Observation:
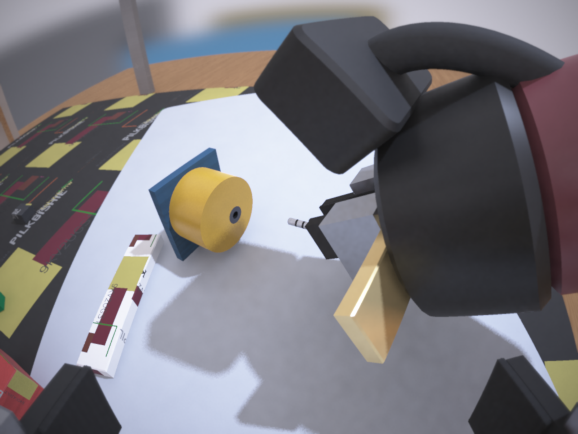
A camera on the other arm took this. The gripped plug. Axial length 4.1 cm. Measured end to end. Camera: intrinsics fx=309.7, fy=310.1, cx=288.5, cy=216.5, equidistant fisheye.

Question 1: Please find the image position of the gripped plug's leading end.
[288, 220]

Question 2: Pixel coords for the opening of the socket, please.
[235, 214]

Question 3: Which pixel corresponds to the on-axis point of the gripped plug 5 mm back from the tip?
[298, 223]

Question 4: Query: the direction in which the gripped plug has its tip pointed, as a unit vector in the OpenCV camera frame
[-0.88, -0.23, 0.42]

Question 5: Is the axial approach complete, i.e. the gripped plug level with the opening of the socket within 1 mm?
no

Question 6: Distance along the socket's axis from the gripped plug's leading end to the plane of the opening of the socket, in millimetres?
30.5 mm

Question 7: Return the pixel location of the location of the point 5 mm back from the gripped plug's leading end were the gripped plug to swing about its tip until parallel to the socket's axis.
[297, 223]

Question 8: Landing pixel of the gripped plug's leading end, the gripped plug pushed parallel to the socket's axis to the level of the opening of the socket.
[238, 203]

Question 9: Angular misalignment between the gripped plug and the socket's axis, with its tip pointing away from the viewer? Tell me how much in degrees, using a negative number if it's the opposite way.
-0.8

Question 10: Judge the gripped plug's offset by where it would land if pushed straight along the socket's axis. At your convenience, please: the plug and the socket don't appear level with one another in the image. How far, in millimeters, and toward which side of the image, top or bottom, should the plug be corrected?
Toward the bottom, 6.2 mm

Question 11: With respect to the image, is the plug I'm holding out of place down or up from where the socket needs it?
up

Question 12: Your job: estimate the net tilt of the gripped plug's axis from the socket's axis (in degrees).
3.5°
